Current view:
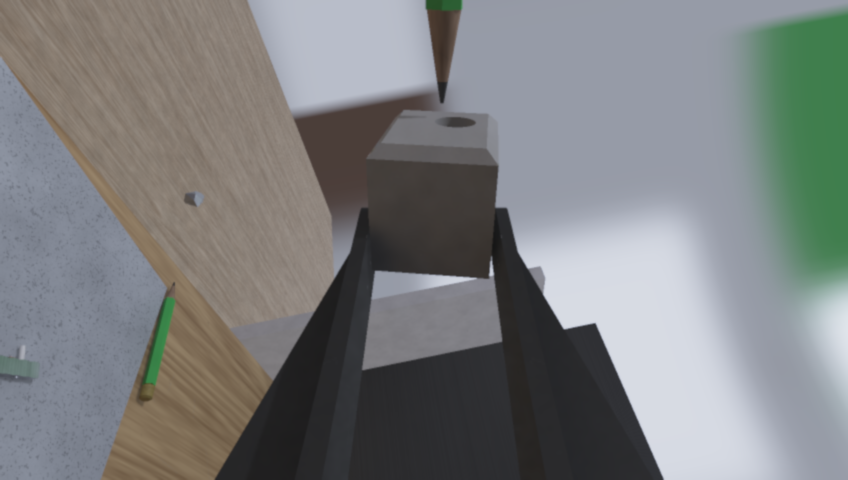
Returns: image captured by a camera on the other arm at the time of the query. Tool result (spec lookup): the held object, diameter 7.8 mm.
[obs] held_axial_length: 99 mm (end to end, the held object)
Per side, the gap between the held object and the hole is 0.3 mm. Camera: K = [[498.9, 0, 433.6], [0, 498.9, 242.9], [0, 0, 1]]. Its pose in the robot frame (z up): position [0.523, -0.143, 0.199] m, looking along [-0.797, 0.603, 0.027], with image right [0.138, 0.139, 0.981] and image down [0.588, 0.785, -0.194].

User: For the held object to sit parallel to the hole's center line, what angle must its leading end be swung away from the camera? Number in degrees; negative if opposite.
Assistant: -0.2
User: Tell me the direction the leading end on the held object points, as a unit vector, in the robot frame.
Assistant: [0.14, 0.98, -0.17]
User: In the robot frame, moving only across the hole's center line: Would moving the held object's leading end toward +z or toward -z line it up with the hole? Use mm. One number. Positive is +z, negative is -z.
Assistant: 2
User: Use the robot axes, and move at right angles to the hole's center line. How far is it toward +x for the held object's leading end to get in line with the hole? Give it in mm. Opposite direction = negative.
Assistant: 4
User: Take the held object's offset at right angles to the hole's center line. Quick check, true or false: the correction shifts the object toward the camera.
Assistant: True
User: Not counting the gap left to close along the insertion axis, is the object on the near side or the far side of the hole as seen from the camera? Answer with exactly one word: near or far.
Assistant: far
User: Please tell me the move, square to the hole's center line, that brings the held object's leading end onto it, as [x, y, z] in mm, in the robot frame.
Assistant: [4.4, -0.2, 2.2]
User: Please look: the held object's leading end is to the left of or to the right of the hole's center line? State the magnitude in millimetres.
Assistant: Left, 3 mm
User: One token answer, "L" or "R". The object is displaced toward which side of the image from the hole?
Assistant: L
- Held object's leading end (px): (441,103)
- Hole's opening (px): (455,121)
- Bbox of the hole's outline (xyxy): [434, 116, 475, 127]
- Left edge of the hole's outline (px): (434,121)
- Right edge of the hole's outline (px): (475,122)
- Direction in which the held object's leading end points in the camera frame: [-0.02, 0.88, 0.47]
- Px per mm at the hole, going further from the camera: 1.3
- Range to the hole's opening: 10.5 cm
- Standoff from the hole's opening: 3 mm
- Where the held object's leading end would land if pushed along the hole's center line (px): (441,116)
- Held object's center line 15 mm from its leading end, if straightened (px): (444,24)
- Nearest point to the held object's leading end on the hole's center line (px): (455,107)
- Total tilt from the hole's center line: 0.3°
